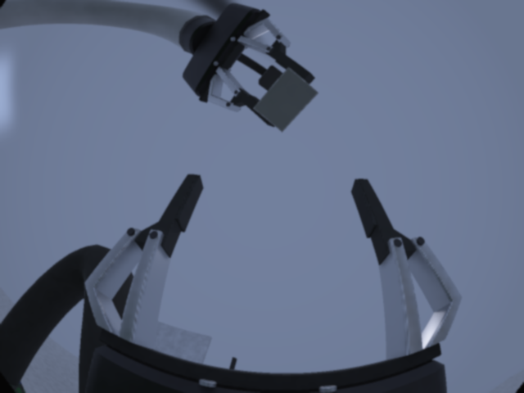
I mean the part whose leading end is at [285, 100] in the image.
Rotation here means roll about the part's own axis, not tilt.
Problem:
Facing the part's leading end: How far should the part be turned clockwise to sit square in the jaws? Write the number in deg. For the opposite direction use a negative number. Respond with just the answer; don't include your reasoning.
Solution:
-2

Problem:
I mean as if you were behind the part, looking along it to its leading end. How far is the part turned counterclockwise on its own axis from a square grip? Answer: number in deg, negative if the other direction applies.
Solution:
2

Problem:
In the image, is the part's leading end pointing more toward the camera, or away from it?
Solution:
Toward
